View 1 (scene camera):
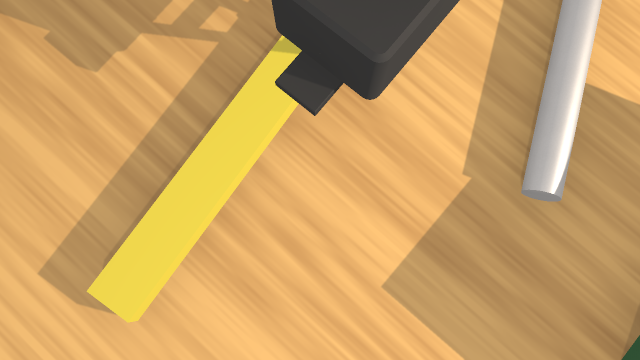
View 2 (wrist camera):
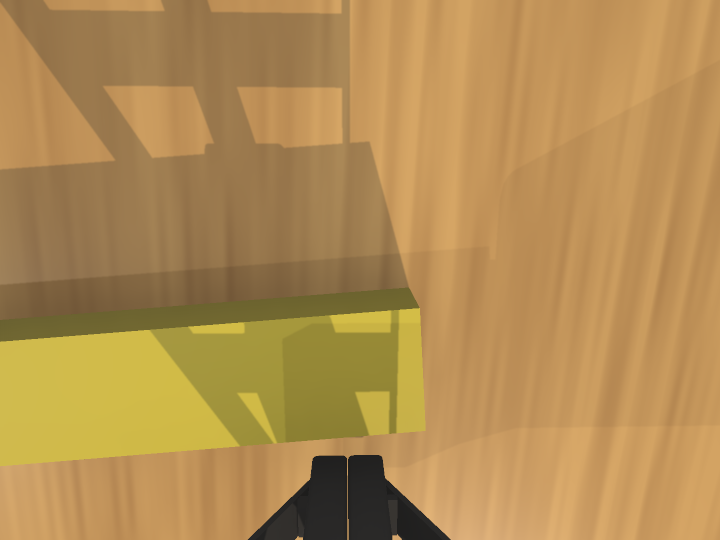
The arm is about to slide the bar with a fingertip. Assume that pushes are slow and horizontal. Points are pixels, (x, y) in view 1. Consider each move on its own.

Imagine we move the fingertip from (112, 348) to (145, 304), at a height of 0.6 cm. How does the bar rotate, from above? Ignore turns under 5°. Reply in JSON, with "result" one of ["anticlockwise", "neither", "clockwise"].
{"result": "neither"}

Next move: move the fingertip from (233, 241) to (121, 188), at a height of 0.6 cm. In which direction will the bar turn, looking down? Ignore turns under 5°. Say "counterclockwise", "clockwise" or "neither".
clockwise

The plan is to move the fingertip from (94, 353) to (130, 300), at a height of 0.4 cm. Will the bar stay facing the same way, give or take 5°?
Yes.
